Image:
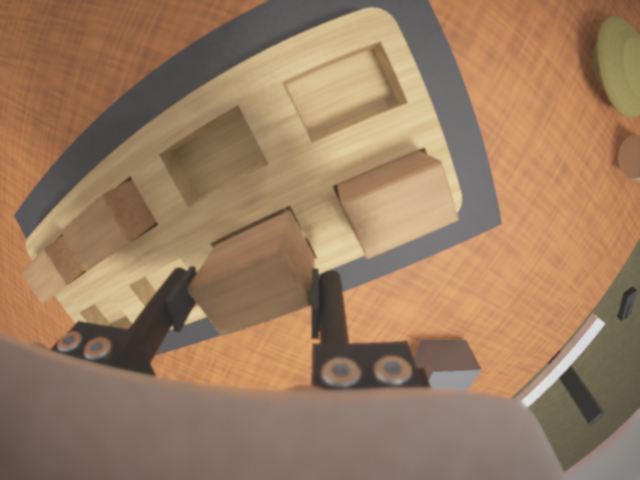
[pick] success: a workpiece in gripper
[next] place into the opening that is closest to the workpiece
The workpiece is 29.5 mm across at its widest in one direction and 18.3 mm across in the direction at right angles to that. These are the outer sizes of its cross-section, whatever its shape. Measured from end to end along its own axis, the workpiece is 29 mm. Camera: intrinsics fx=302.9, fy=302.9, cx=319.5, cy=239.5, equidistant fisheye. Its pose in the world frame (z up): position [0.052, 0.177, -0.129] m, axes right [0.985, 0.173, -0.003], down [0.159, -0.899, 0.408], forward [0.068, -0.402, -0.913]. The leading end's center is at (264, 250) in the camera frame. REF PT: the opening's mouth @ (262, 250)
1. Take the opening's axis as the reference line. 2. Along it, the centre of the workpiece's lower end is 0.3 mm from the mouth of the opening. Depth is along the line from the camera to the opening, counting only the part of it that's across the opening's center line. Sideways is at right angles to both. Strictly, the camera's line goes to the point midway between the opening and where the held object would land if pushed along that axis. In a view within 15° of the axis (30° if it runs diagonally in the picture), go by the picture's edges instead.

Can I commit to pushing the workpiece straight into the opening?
Yes. It's lined up and straight, so guide it straight in.
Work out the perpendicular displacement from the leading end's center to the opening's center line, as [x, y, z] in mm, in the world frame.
[-0.6, -0.4, 0.0]
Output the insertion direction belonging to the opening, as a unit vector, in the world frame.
[0.00, 0.00, -1.00]
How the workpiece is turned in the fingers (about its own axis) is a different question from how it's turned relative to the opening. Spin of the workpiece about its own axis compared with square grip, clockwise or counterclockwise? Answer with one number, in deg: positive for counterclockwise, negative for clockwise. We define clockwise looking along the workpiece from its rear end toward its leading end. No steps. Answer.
25
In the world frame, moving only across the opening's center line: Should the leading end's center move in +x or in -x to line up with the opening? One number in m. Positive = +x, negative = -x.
-0.001
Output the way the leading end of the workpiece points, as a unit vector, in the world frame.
[-0.01, 0.00, -1.00]
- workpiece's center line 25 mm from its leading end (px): (250, 290)
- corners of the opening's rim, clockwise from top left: (209, 243), (290, 204), (317, 257), (240, 289)
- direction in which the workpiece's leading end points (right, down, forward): [-0.01, -0.41, 0.91]
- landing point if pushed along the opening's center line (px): (264, 249)
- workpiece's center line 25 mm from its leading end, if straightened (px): (249, 290)
